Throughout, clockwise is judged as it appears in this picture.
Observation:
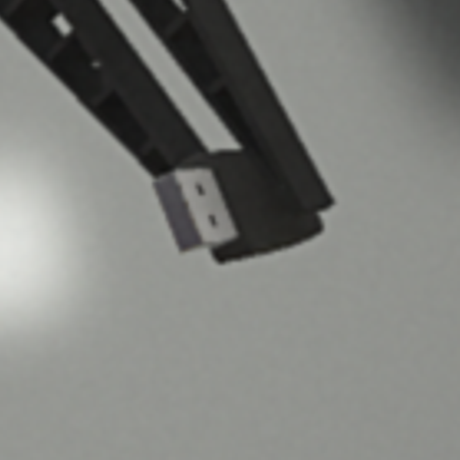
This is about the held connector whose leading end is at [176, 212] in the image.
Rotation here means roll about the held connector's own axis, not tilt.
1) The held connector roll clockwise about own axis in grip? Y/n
Yes

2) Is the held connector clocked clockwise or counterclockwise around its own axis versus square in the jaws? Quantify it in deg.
Clockwise, 14°
